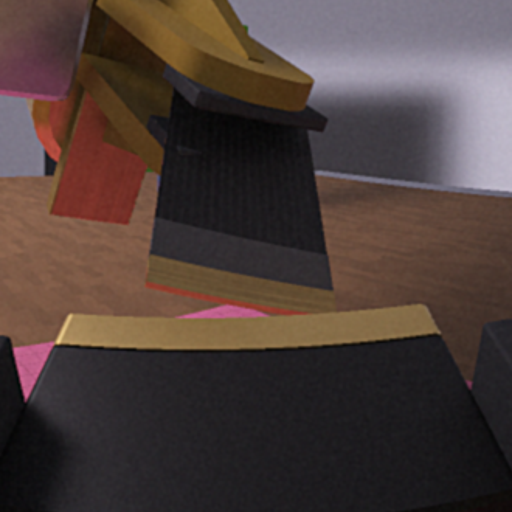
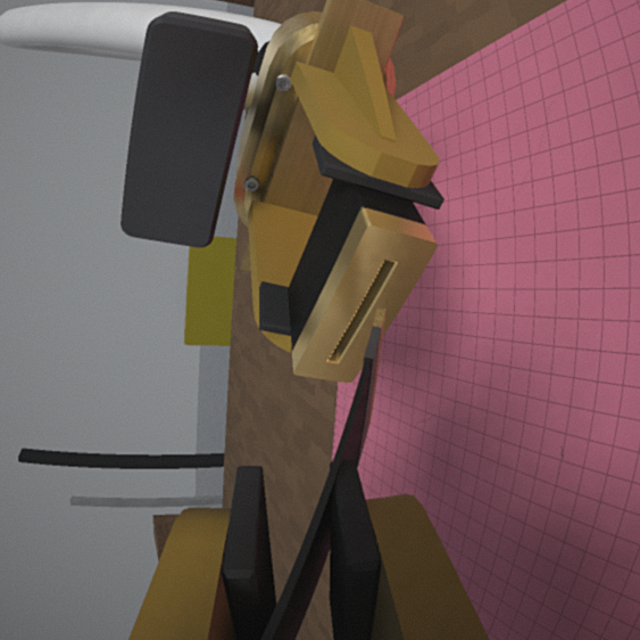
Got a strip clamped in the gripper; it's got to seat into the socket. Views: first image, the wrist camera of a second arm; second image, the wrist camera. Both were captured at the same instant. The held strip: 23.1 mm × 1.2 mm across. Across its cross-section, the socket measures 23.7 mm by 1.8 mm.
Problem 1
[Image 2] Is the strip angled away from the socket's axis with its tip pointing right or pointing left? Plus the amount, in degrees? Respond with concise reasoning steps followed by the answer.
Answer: Tip at [374, 372]
30 mm back along its center line: [315, 558]
If it were straight, that would be at [414, 572]
The difference has a component of 91.2 px left
At about 9.52 px/mm, that's 91.2 / 9.52 = 9.6 mm
Its back end leans asin(9.6 / 30) = 19° that way, so its tip points right
=> right, 19°
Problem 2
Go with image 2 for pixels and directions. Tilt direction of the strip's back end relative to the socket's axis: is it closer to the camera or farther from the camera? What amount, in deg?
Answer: closer, 13°
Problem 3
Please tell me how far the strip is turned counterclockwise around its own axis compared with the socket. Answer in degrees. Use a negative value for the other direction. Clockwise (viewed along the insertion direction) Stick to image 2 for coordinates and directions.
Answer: 21
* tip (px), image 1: [244, 305]
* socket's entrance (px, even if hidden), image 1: [247, 367]
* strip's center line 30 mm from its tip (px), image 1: [241, 142]
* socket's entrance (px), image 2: [359, 317]
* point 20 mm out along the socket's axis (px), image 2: [382, 417]
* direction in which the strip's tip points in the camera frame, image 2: [0.37, -0.41, 0.83]
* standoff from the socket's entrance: 12.0 mm
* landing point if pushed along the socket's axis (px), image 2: [360, 316]
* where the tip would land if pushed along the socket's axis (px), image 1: [245, 368]
